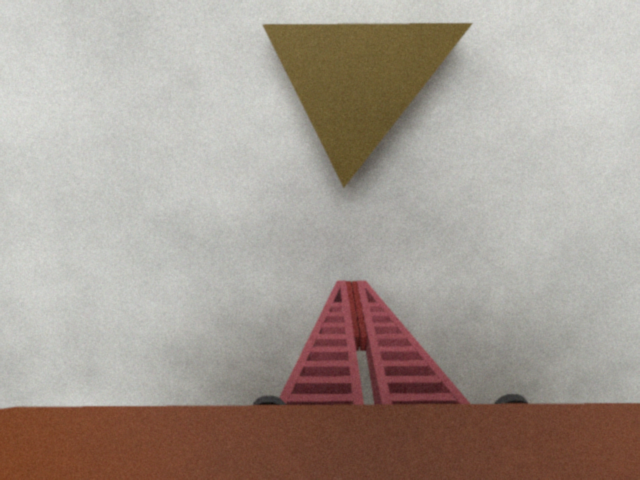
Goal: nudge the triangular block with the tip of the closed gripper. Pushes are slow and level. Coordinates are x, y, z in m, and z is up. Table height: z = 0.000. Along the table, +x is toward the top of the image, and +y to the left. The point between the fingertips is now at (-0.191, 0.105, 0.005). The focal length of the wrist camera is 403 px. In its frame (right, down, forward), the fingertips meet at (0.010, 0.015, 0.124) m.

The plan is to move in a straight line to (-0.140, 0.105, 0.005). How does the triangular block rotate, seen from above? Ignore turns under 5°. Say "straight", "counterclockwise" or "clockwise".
clockwise
